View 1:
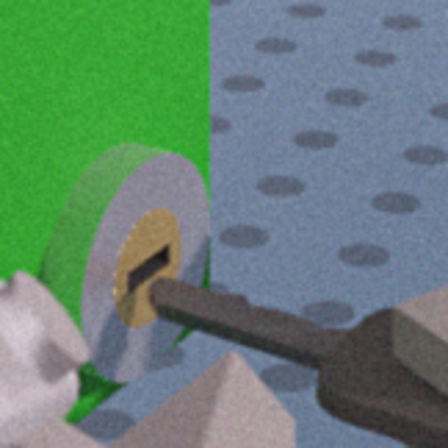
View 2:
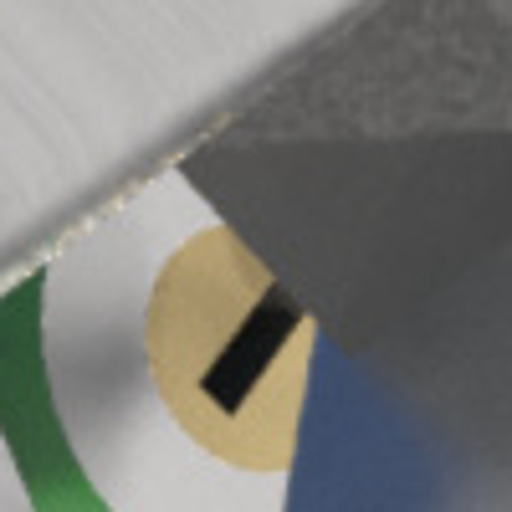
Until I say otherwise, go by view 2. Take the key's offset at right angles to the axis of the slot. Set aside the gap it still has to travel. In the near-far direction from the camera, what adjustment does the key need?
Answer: Move it nearer the camera.
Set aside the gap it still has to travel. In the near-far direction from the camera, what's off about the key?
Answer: It's too far from the camera.
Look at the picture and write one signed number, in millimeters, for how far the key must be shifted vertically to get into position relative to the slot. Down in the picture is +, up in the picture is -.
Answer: +1.6 mm
